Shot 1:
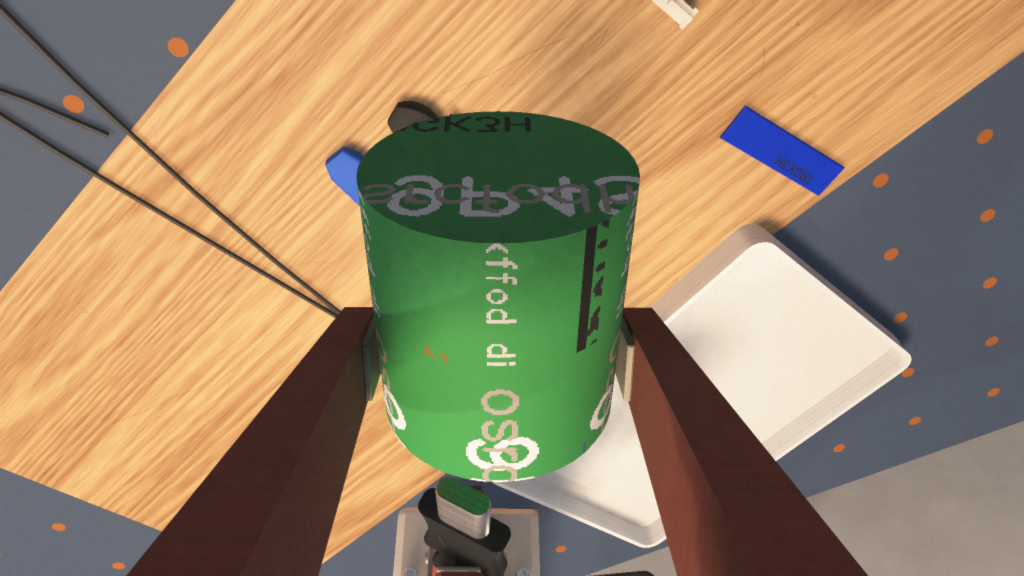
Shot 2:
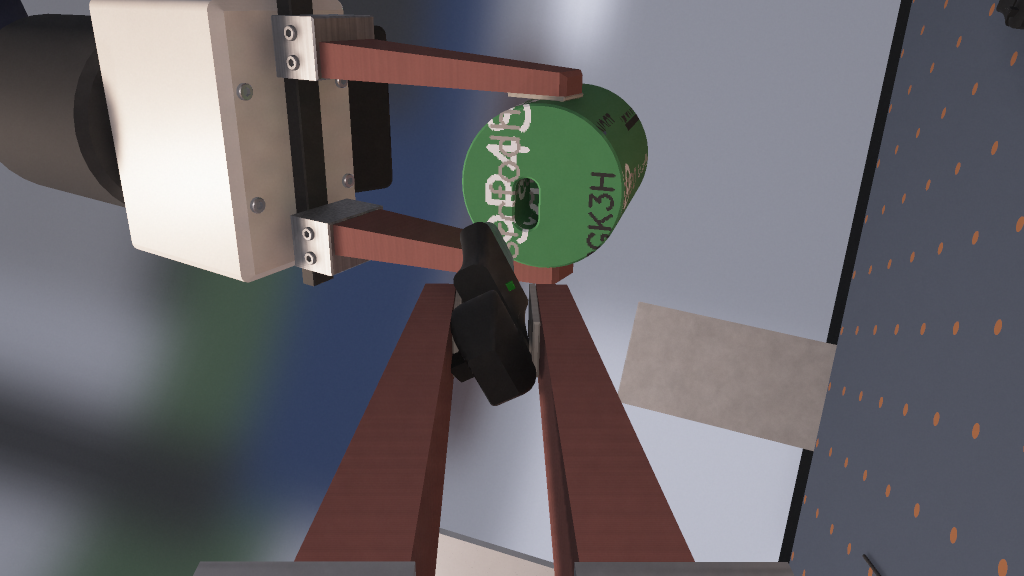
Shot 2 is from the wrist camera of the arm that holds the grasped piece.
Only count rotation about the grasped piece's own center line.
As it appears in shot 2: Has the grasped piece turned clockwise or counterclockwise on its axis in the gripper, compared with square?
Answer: Counterclockwise

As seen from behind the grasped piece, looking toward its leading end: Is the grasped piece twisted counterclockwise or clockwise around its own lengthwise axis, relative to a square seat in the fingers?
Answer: Counterclockwise

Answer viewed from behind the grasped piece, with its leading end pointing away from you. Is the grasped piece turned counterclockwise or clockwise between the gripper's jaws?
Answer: Counterclockwise
